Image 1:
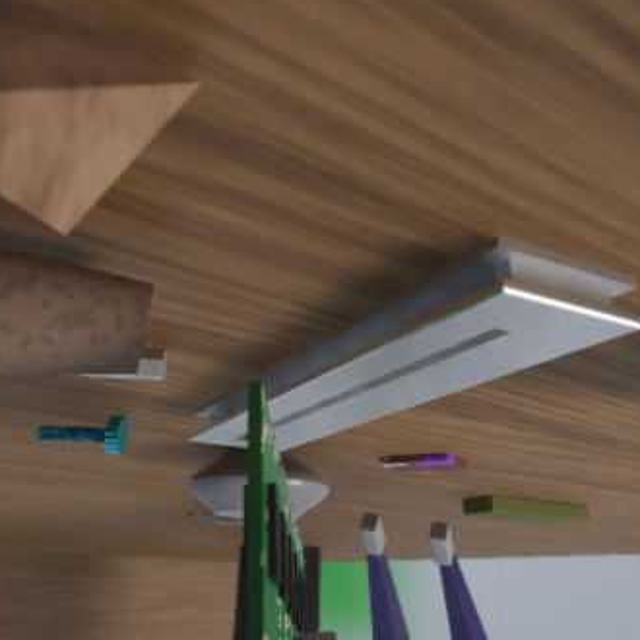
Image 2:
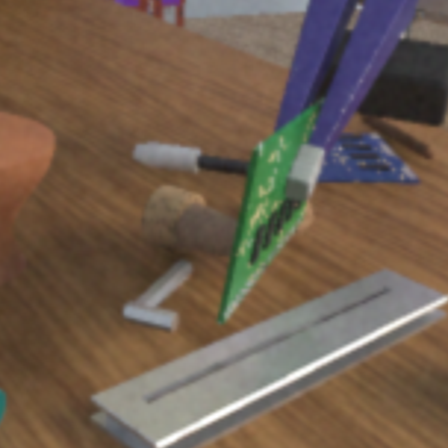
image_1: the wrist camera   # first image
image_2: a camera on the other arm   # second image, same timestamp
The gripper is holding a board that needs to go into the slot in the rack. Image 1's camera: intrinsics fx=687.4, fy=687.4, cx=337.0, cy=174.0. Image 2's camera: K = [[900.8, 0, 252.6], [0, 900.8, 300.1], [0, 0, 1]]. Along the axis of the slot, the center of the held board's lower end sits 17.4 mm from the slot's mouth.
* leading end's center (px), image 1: (284, 490)
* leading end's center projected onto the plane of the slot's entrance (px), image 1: (290, 387)
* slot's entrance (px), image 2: (281, 337)
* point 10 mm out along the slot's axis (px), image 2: (285, 305)

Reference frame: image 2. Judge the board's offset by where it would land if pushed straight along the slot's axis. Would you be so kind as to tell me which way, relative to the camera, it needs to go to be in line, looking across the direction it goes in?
Toward the camera

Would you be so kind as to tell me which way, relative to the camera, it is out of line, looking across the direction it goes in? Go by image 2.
Away from the camera

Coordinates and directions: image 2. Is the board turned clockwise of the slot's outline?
No.
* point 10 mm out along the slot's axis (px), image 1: (332, 454)
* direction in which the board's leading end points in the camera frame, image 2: [-0.20, 0.90, 0.38]
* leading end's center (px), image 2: (267, 263)
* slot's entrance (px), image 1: (334, 400)

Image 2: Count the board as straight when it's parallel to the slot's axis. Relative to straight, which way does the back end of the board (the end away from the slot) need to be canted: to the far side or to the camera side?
Camera side
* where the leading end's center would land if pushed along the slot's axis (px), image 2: (262, 317)
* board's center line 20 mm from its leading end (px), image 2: (282, 195)
